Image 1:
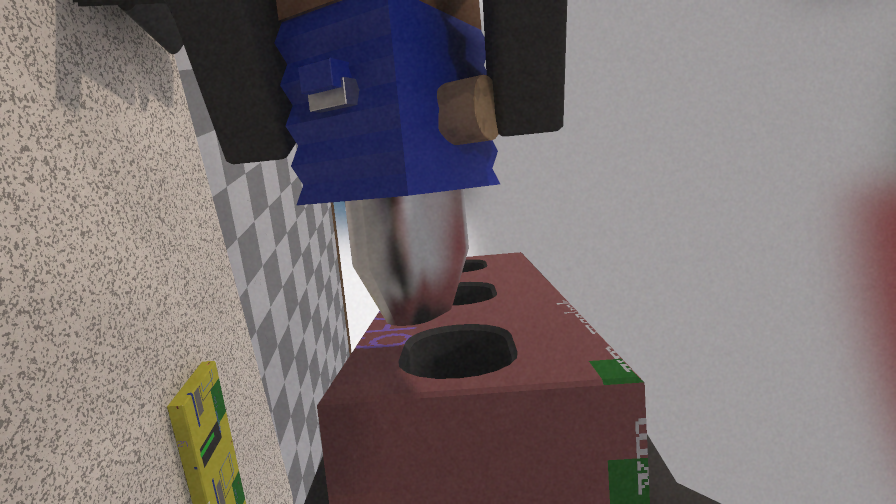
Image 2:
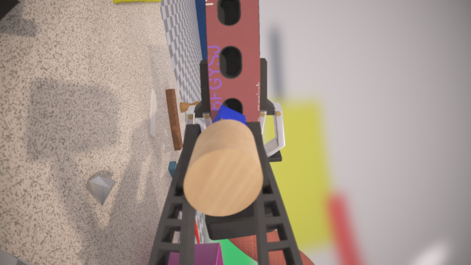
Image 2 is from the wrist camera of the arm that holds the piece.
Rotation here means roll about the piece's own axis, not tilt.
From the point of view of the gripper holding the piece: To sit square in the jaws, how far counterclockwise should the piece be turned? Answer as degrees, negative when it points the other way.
28
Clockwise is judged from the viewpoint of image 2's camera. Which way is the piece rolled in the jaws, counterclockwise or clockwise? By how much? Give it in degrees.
28° clockwise
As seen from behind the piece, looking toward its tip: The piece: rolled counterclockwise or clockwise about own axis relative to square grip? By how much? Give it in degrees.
28° clockwise
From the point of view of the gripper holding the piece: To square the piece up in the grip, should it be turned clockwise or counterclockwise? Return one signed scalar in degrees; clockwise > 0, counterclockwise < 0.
-28
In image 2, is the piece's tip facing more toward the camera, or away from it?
Away
